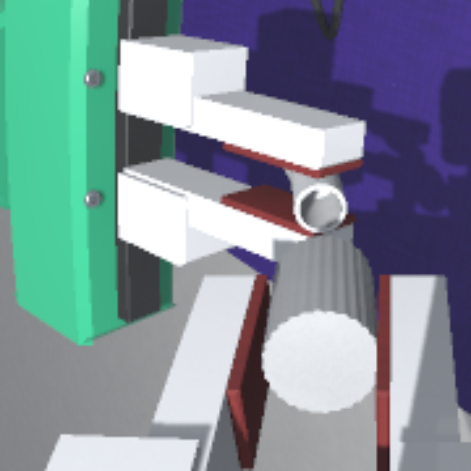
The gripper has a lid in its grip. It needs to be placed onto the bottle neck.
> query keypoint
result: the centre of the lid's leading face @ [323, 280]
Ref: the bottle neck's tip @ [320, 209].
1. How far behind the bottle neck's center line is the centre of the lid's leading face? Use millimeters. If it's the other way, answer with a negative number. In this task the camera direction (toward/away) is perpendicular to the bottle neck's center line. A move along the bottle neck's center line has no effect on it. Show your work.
Leading end at [323, 280], bottle neck at [320, 209]
Gap along the axis ≈ 28.2 mm
Pushed straight on, it lands at [313, 221]
Its miss has a component of 10.3 px away from the viewer
Scale that way ≈ 4.25 px/mm
Offset = 10.3 / 4.25 = 2.4 mm
So: 2.4
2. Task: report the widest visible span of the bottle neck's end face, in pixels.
53
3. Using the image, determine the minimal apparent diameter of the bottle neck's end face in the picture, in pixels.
48
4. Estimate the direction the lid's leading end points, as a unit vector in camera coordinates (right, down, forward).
[-0.06, -0.48, 0.88]
